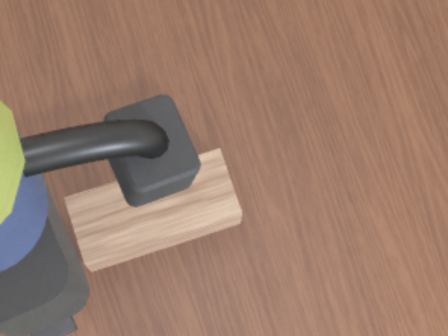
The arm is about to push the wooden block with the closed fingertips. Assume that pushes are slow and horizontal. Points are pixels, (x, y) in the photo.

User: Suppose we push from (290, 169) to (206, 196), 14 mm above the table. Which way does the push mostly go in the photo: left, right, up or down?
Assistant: left

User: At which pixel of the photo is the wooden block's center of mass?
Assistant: (154, 211)

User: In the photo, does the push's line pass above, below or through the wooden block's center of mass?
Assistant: Through it

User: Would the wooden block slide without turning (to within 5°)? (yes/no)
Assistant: yes
